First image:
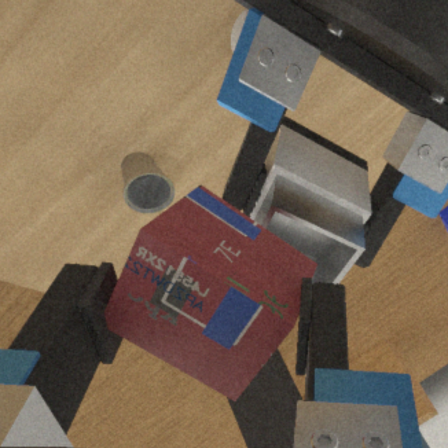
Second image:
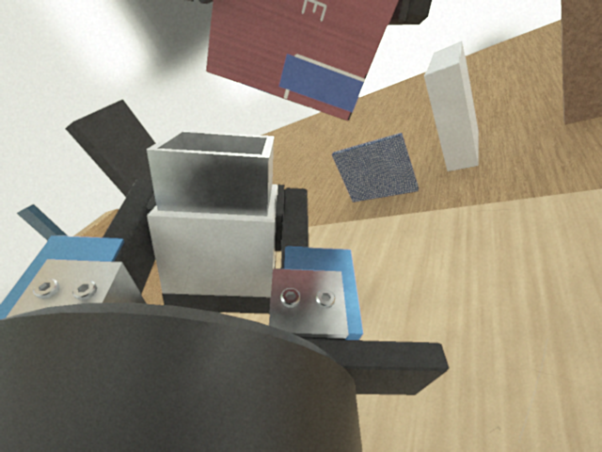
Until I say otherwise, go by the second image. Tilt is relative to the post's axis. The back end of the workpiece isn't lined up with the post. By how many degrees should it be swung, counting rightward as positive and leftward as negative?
-12°
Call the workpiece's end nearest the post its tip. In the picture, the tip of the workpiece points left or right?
left
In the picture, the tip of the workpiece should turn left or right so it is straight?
right
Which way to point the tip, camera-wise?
Toward the camera.
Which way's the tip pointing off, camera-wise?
Away from the camera.
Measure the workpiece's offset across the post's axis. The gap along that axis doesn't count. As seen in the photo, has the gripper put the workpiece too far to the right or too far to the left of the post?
It has put it too far to the right.
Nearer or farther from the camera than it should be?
nearer
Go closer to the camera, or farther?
Farther.
